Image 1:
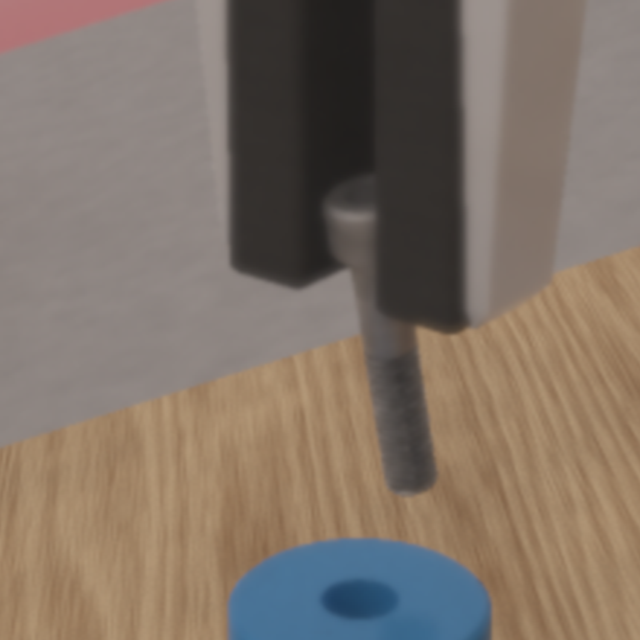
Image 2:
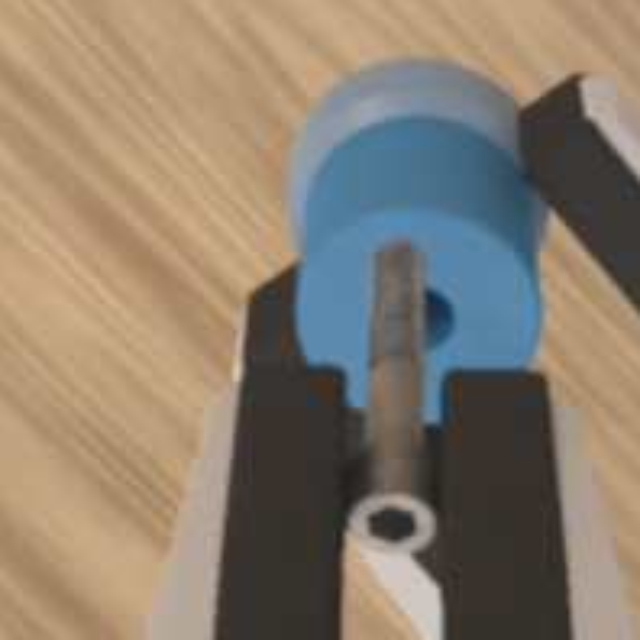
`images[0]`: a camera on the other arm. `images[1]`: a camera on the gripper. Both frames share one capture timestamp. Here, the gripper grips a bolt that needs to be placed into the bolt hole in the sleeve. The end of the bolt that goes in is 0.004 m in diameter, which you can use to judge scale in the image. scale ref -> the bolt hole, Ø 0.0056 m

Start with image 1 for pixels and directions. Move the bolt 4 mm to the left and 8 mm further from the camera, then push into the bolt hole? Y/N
No. That move goes the wrong way. Tilt the bolt's tail end 8° to the right and 9° further from the camera, pivoting on its leading end. Move the bolt 4 mm to the left and 8 mm nearer to the camera. Then push it straight in.
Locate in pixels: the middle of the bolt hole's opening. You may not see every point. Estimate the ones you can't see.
[359, 599]
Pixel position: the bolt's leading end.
[411, 480]
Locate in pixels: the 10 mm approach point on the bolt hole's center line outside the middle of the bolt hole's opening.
[360, 469]
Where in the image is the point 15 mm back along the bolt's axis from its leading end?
[384, 306]
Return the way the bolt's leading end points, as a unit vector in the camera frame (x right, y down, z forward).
[0.14, 0.90, 0.41]
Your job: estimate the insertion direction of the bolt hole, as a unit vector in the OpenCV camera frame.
[0.00, 0.96, 0.27]
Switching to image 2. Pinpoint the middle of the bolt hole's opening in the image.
[419, 319]
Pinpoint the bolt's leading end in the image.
[398, 258]
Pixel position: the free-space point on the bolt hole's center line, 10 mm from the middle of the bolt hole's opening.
[420, 396]
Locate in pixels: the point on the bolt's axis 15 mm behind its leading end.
[394, 416]
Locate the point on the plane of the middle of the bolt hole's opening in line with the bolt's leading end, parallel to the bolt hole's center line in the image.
[398, 220]
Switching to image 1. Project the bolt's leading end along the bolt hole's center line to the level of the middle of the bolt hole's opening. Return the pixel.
[411, 546]
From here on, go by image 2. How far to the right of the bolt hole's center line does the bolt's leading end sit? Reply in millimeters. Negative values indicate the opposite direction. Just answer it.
-1
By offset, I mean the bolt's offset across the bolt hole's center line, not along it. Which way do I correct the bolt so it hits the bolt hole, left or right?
right
